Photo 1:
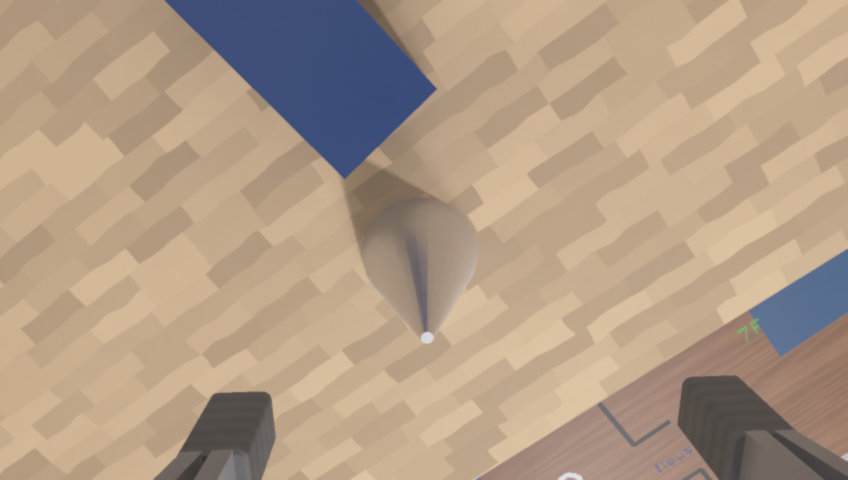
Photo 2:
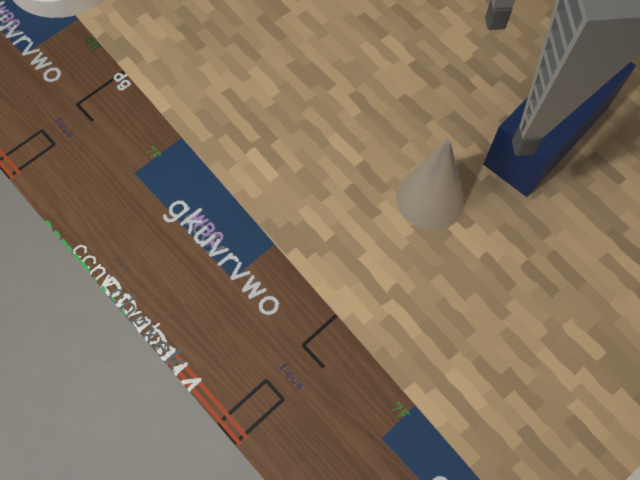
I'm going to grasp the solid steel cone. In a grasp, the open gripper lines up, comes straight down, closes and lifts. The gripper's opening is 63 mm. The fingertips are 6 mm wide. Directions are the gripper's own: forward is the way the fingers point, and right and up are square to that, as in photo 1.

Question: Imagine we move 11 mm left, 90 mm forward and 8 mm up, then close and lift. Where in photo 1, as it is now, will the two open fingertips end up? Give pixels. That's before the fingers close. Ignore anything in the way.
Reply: (300, 219) and (510, 214)

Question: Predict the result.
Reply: The fingers miss it, and close on air.

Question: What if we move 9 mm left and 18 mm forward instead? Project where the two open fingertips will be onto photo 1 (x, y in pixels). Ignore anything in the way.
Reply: (247, 362) and (589, 350)
